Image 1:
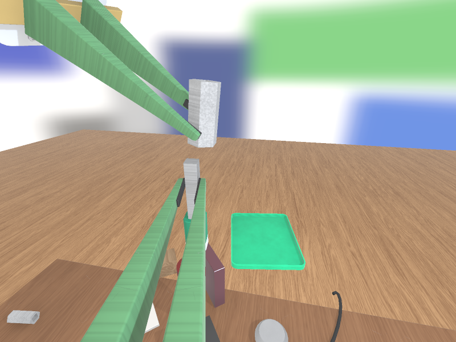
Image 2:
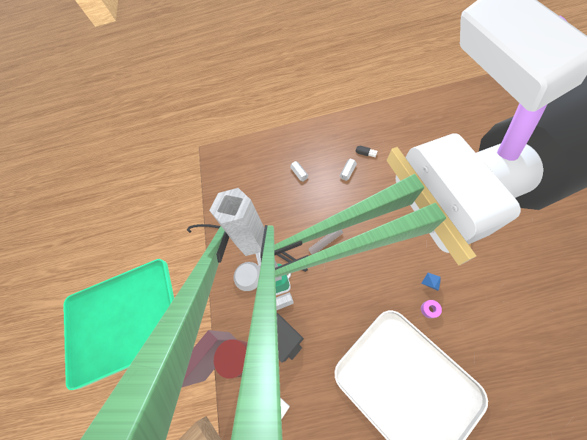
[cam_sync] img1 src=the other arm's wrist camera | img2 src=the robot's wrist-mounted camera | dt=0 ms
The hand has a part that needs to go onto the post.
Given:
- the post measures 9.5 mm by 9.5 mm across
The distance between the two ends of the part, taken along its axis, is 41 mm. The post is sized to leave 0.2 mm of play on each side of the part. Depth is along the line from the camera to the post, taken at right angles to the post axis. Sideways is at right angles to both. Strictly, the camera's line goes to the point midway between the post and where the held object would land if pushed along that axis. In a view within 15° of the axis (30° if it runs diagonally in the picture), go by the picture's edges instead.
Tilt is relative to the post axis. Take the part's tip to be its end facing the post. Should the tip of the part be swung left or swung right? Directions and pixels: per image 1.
It should be swung right.

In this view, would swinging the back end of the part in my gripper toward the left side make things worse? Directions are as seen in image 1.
No

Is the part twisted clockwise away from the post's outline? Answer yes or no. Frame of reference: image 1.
Yes

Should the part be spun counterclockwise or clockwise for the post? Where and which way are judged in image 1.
Counterclockwise

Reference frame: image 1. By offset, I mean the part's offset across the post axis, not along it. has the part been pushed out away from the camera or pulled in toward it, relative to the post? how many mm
pushed out away from the camera, 1.4 mm

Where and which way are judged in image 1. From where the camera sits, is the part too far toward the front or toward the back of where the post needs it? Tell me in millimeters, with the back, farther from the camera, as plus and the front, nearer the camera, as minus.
+1.4 mm

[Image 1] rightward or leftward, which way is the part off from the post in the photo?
rightward

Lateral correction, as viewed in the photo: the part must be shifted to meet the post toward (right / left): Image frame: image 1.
Left
